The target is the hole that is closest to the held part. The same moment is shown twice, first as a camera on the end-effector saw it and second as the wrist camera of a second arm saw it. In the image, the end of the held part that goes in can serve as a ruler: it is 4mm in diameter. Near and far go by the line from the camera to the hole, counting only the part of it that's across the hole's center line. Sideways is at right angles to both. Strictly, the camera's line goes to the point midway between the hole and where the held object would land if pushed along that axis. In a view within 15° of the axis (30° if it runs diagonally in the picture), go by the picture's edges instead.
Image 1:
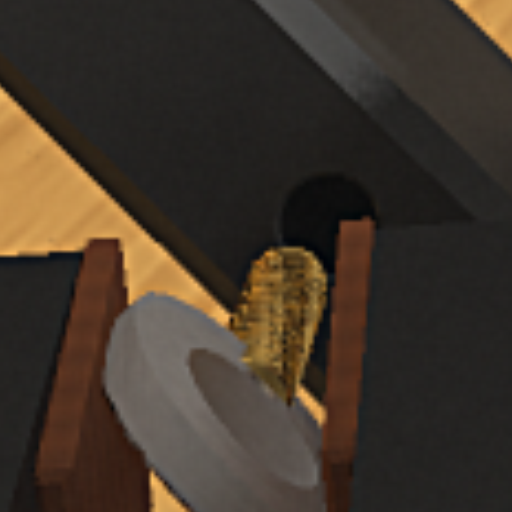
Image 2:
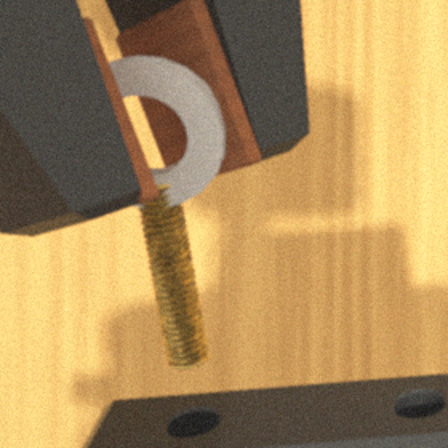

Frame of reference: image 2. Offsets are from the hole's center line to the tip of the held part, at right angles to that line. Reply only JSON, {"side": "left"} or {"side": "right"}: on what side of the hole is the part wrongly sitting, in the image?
{"side": "right"}
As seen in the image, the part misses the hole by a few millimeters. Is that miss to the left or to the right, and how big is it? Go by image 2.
To the right, 1 mm
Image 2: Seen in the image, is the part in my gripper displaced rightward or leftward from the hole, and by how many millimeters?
Rightward, 1 mm
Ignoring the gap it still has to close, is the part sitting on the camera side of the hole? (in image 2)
No
